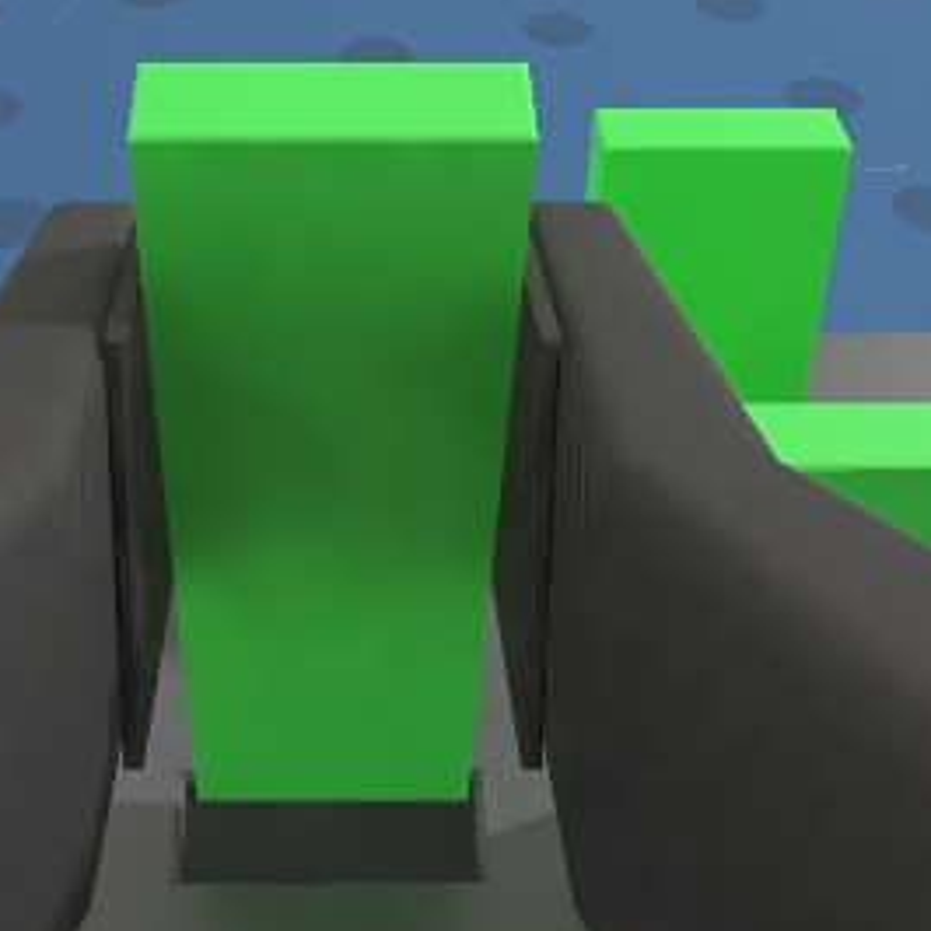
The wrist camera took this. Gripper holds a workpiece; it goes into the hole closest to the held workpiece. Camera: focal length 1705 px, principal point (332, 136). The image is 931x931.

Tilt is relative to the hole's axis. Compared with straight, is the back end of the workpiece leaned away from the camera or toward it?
Toward the camera
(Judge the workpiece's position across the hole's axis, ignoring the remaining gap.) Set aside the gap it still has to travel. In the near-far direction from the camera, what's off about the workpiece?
It's too far from the camera.
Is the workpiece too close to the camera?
No.
